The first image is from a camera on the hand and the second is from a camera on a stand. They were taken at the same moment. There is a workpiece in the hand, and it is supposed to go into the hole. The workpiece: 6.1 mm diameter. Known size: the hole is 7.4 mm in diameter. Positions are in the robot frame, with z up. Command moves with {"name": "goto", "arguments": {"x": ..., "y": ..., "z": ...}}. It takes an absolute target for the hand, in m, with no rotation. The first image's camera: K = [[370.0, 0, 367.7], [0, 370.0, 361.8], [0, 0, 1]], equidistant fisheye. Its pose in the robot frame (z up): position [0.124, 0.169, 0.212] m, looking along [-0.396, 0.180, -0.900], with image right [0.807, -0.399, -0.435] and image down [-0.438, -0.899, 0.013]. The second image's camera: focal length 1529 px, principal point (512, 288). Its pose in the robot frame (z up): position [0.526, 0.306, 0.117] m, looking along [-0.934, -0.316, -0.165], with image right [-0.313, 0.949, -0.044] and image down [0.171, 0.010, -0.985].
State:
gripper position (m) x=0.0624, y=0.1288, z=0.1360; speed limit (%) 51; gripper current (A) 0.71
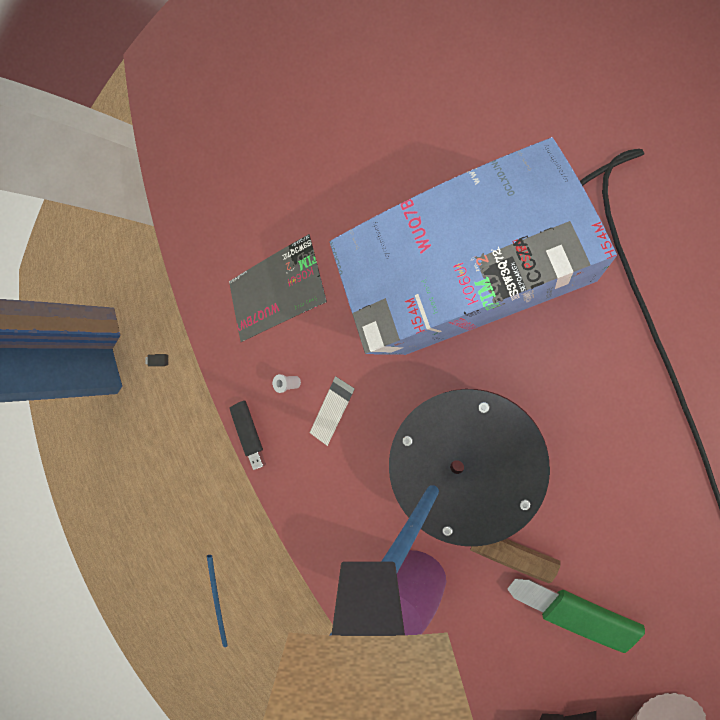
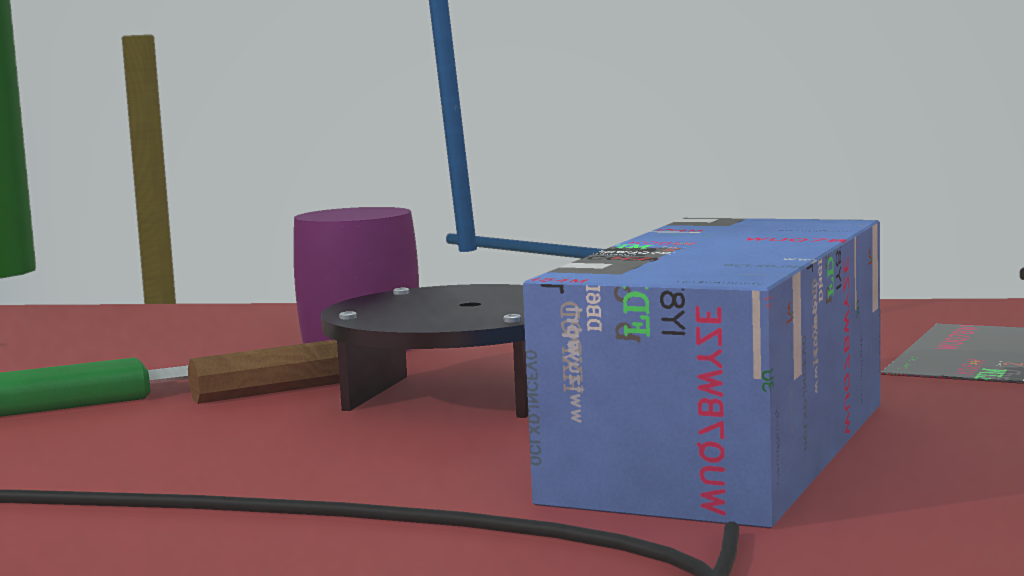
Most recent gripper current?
0.71 A
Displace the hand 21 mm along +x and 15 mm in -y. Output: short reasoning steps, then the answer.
Now at x=0.0624, y=0.1288, z=0.1360
Move by x=0.0210, y=-0.0150, z=0.0000
x: 0.0624 + 0.0210 = 0.0834
y: 0.1288 - 0.0150 = 0.1138
z: 0.1360 + 0.0000 = 0.1360
So: {"name": "goto", "arguments": {"x": 0.0834, "y": 0.1138, "z": 0.1360}}
